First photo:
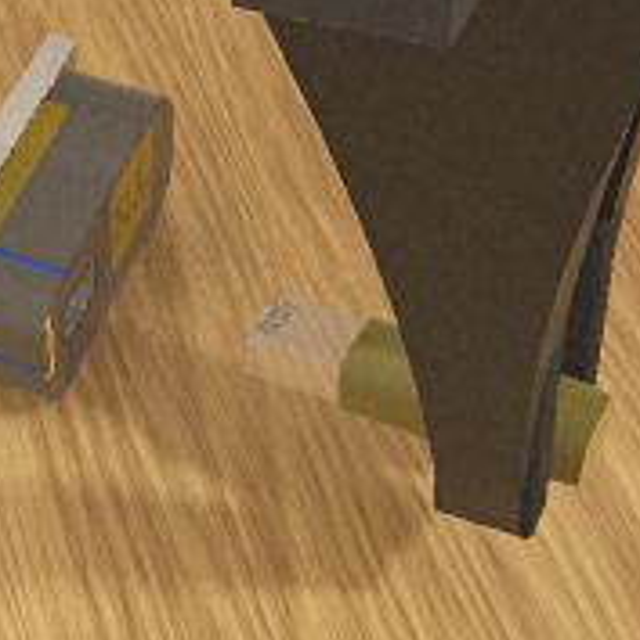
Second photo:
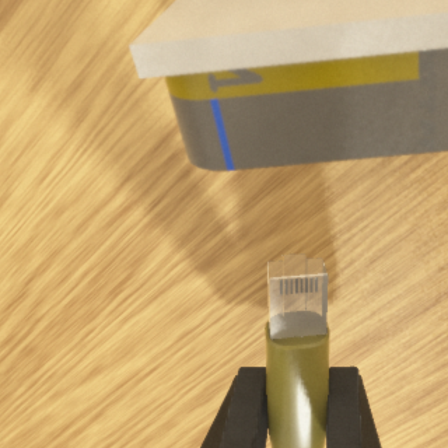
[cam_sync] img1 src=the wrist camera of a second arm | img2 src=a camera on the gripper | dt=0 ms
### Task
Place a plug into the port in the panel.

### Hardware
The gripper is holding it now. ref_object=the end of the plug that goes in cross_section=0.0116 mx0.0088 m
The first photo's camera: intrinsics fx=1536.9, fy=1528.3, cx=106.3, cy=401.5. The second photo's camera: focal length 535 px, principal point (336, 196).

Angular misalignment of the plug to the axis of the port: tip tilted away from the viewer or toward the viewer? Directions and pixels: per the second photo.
Away

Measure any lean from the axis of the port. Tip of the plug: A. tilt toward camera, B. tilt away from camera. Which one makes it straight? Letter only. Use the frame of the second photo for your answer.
A

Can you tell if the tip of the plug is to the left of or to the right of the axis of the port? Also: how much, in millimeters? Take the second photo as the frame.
2.7 mm right

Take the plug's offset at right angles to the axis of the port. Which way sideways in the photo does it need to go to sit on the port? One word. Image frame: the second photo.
left

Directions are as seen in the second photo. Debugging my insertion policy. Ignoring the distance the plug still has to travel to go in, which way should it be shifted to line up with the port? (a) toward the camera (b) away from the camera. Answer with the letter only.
b

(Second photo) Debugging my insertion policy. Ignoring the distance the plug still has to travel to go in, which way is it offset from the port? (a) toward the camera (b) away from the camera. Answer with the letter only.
a

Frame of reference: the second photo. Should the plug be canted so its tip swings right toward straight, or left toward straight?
Left

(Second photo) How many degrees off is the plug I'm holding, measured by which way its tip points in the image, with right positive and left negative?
9°

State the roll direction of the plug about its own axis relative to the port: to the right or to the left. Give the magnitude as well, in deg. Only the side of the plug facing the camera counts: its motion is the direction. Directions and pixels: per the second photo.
11° right

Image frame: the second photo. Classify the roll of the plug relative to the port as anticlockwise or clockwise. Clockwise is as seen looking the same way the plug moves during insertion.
Clockwise
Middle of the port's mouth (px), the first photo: (78, 300)
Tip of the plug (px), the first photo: (262, 331)
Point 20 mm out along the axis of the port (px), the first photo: (204, 340)
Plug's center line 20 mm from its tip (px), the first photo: (390, 373)
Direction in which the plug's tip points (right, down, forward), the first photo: [-0.85, -0.32, 0.41]
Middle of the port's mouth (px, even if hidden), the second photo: (257, 141)
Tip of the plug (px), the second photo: (297, 267)
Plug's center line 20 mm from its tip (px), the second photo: (297, 346)
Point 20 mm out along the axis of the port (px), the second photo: (276, 231)
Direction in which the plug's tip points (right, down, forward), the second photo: [0.03, -0.91, -0.41]
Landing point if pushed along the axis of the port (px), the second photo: (274, 145)
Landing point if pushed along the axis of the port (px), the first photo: (86, 276)
